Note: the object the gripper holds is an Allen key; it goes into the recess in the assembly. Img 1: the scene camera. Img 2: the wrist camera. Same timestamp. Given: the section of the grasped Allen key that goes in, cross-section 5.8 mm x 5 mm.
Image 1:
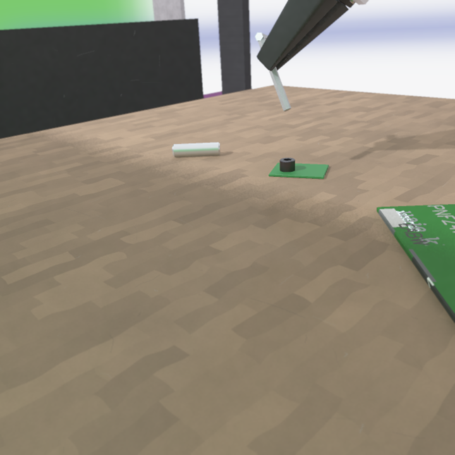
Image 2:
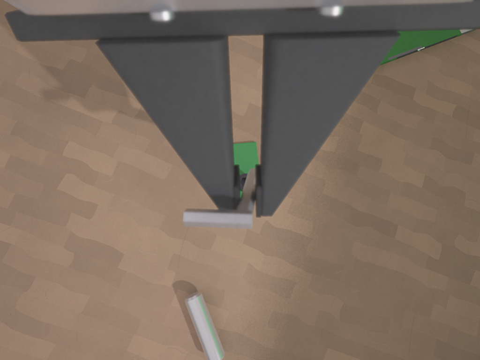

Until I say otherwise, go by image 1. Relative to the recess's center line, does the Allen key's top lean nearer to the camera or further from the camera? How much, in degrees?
further, 20 deg

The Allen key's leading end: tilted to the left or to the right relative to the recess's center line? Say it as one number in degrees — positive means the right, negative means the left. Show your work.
Leading end at (287, 110)
50 mm back along its center line: (262, 42)
If it were straight, that would be at (287, 33)
The difference has a component of 25.6 px to the left
At about 1.48 px/mm, that's 25.6 / 1.48 = 17.3 mm
Its top leans asin(17.3 / 50) = 20° that way, so its leading end points to the right
=> 20

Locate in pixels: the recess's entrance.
(287, 159)

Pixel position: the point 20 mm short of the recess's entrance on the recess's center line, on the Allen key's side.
(287, 132)

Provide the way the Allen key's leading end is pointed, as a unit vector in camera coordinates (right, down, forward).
[0.35, 0.94, 0.03]

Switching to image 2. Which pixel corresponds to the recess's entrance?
(245, 181)

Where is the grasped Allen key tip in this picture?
(253, 172)

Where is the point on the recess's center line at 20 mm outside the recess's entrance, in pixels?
(249, 177)

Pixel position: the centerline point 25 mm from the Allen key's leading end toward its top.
(249, 189)

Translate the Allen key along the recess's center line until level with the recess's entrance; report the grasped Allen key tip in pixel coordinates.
(245, 181)

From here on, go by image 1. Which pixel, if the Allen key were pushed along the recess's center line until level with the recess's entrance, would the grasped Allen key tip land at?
(287, 159)

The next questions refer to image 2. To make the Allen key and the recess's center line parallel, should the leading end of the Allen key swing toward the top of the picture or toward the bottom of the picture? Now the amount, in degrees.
down, 25 deg

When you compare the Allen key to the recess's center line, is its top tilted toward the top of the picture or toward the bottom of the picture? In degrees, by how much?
down, 25 deg
